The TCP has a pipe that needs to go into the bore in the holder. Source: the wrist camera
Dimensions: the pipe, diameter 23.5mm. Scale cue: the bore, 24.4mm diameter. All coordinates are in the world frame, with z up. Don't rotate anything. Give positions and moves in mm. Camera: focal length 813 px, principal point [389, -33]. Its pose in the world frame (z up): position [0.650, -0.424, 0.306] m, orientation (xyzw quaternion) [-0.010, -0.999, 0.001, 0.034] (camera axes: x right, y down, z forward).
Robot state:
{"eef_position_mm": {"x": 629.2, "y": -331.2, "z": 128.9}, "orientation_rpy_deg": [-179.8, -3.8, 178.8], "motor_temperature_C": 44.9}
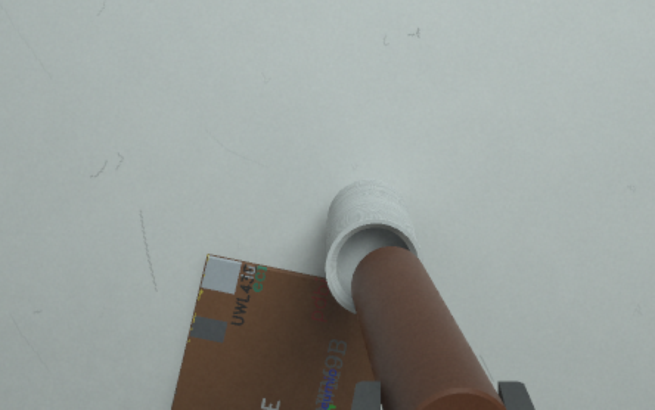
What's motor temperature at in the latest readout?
44.9 C
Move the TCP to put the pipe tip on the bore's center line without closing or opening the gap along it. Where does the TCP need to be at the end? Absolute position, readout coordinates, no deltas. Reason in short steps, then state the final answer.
Now at {"x": 629.2, "y": -331.2, "z": 128.9}
Move by {"x": 3.9, "y": -1.5, "z": 0.0}
x: 629.2 + 3.9 = 633.1
y: -331.2 - 1.5 = -332.7
z: 128.9 + 0.0 = 128.9
Answer: {"x": 633.1, "y": -332.7, "z": 128.9}
